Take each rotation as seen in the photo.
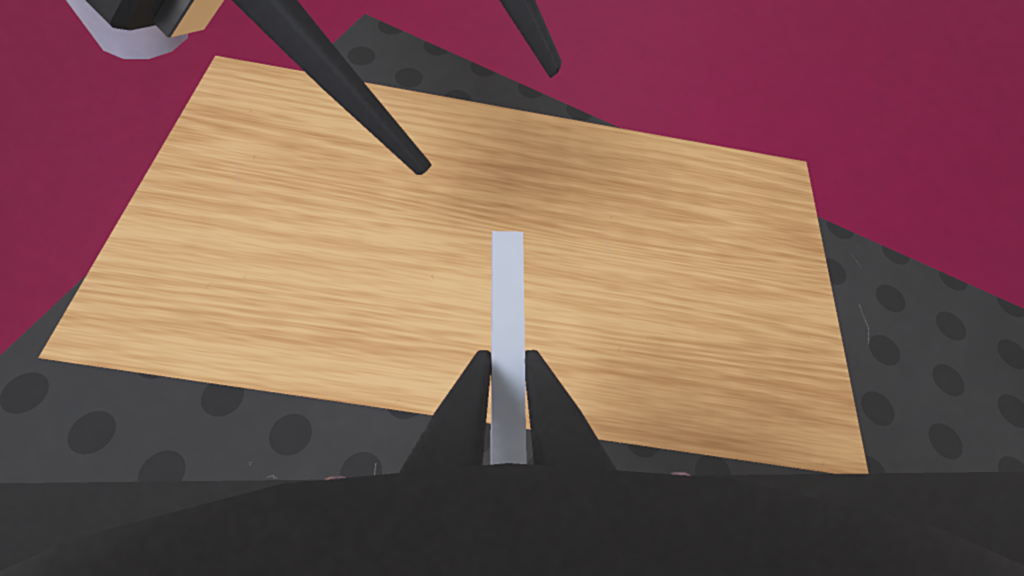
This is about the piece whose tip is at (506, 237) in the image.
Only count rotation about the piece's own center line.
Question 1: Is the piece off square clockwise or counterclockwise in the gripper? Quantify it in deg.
Clockwise, 4°
